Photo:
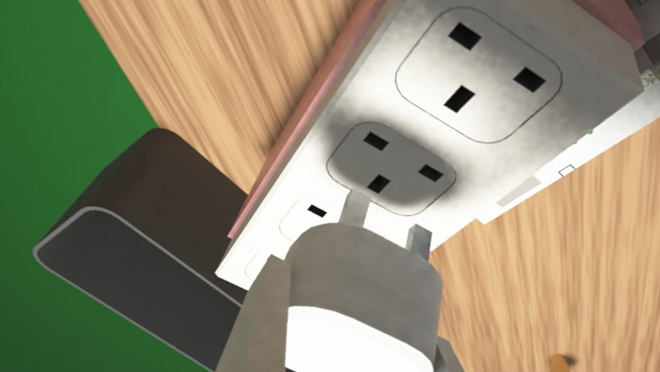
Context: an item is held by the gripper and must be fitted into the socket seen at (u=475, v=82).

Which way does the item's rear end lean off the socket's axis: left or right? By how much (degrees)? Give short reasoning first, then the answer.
Tip at (374, 227)
30 mm back along its center line: (353, 313)
If it were straight, that would be at (352, 312)
The difference has a component of 0.5 px right
At about 3.68 px/mm, that's 0.5 / 3.68 = 0.1 mm
Its rear end leans asin(0.1 / 30) = 0° that way
Answer: 0°

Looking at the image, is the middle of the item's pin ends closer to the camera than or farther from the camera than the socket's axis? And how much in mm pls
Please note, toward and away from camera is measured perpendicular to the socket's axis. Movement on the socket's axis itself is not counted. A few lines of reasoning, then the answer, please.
Tip at (374, 227), socket at (475, 82)
Gap along the axis ≈ 25.7 mm
Pushed straight in, it lands at (389, 170)
Its miss has a component of 100.8 px farther from the camera
Scale that way ≈ 2.45 px/mm
Offset = 100.8 / 2.45 = 41.1 mm
Answer: 41.1 mm farther

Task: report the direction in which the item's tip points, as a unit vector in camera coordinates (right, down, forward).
[0.20, -0.72, 0.67]

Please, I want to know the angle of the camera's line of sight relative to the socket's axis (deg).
34

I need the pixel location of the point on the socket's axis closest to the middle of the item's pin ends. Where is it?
(469, 141)
